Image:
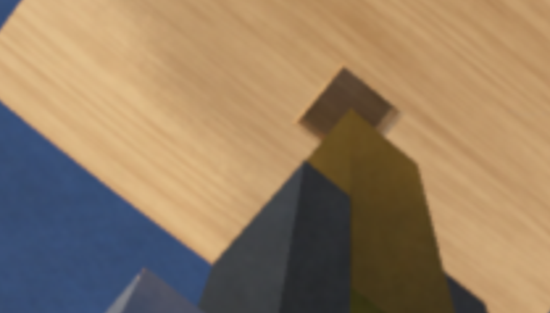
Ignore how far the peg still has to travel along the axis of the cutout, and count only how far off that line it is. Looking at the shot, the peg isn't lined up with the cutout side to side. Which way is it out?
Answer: Left
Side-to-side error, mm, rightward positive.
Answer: -1.0 mm
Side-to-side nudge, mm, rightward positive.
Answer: 1.0 mm
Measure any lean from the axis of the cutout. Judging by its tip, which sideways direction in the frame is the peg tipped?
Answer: Right
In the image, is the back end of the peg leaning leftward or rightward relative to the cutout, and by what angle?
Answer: Leftward, 3°
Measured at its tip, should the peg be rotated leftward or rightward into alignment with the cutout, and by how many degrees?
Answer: Leftward, 3°
